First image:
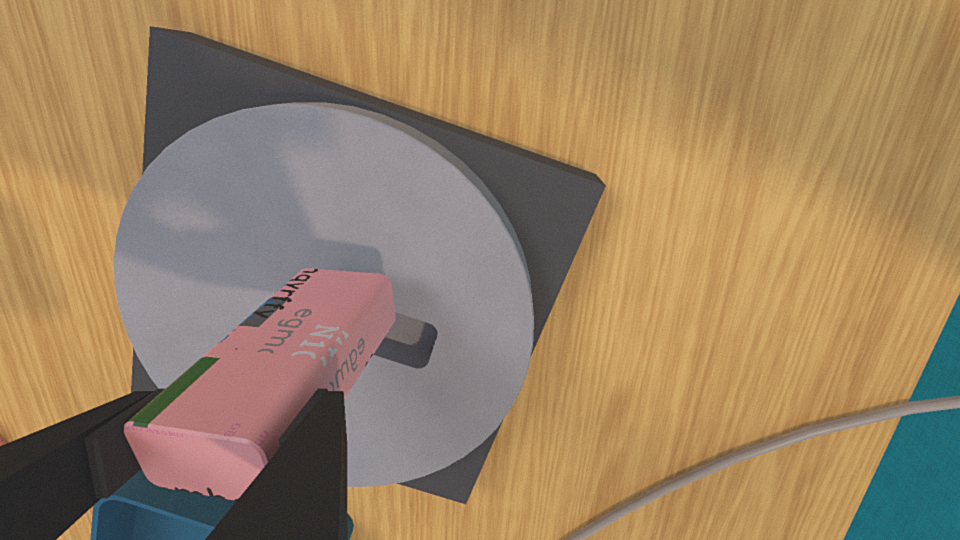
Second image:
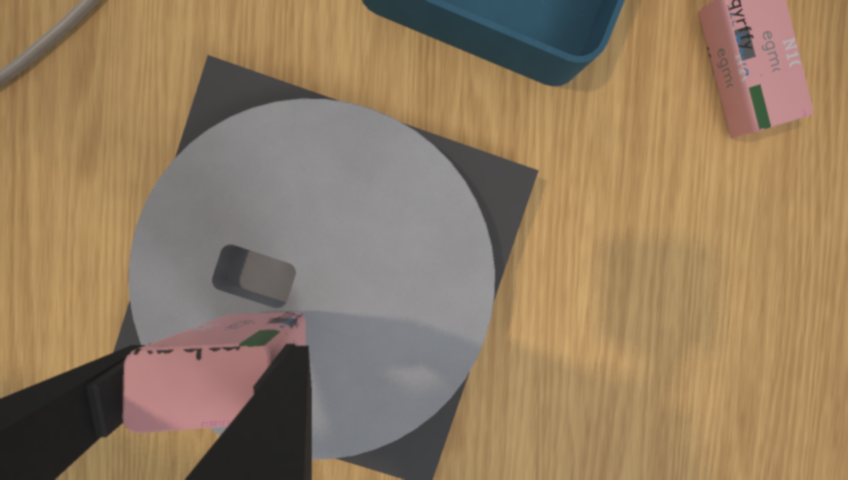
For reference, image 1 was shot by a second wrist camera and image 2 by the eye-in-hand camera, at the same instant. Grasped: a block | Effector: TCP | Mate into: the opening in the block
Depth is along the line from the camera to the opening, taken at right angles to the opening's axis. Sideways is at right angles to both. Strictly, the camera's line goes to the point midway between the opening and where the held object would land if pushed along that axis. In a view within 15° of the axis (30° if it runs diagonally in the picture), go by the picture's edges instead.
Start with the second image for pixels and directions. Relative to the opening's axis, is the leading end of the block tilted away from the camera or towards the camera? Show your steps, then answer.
Leading end at (264, 337)
50 mm back along its center line: (215, 374)
If it were straight, that would be at (185, 397)
The difference has a component of 35.5 px towards the camera
At about 4.41 px/mm, that's 35.5 / 4.41 = 8.0 mm
Its back end leans asin(8.0 / 50) = 9° that way, so its leading end points away from the camera
So: Away
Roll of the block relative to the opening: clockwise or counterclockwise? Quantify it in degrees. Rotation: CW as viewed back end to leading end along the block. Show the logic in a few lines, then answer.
Across its leading end, its midline runs from (263, 359) to (264, 314)
Matched to the opening, that would run from (256, 359) to (271, 315)
So it's rolled about 19° counterclockwise
So: Counterclockwise, 19°
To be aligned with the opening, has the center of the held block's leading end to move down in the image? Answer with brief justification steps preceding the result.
Leading end at (264, 337), opening at (254, 276)
Gap along the axis ≈ 12.2 mm
Pushed straight in, it lands at (275, 328)
Its miss has a component of 55.8 px down in the image
Scale that way ≈ 2.65 px/mm
Offset = 55.8 / 2.65 = 21.1 mm
So: No
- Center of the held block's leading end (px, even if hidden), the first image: (348, 296)
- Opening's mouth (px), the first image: (390, 336)
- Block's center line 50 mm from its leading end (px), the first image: (237, 423)
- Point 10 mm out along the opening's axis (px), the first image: (382, 352)
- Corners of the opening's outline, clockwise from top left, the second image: (223, 241), (298, 266), (283, 311), (209, 286)
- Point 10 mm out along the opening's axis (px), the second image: (243, 280)
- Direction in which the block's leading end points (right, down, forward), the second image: [-0.17, 0.06, 0.98]
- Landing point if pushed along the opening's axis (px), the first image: (360, 279)
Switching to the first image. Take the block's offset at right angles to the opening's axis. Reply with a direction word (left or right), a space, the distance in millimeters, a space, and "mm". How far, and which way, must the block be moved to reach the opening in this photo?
right 17.1 mm
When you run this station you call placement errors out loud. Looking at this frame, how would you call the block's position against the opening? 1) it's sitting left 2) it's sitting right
1
